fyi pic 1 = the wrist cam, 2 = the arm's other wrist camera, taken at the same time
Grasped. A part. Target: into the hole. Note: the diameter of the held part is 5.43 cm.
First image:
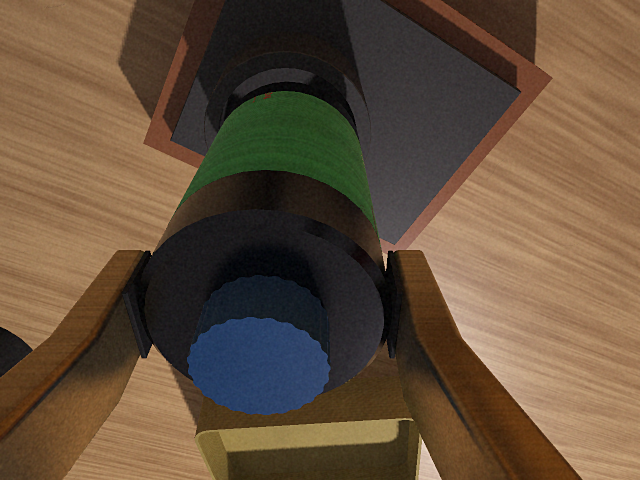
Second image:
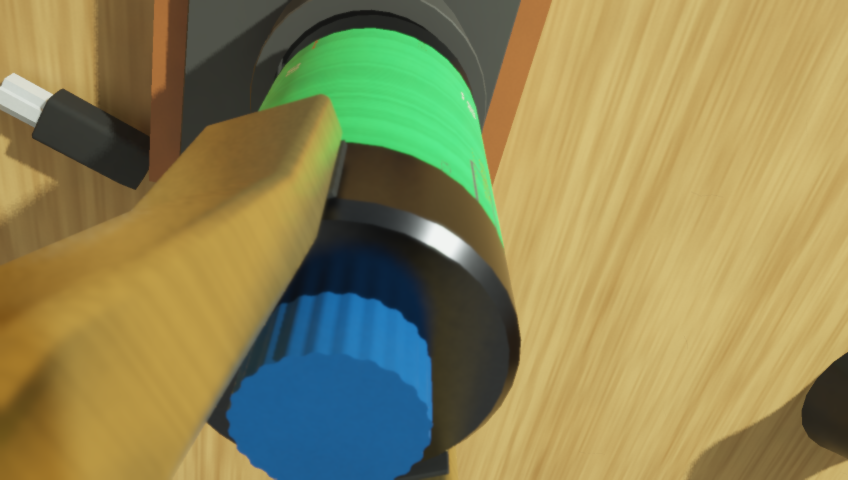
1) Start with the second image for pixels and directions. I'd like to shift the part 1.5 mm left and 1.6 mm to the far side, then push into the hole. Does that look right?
No. Swing the part's tail end 3° right and 2° to the near side, pivoting on its leading end. Then make that move, and guide it straight in.
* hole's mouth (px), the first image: (288,138)
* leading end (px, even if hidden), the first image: (290,151)
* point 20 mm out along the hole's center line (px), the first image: (286,161)
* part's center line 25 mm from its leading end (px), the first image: (286,179)
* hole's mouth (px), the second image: (369,110)
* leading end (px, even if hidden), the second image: (374,115)
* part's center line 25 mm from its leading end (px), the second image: (369,154)
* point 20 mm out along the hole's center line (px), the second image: (369,137)
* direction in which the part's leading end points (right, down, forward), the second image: [0.00, -0.54, 0.84]
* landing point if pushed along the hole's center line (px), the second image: (374,105)
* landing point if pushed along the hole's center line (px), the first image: (291,142)
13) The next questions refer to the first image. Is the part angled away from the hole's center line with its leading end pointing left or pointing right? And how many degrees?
1° right
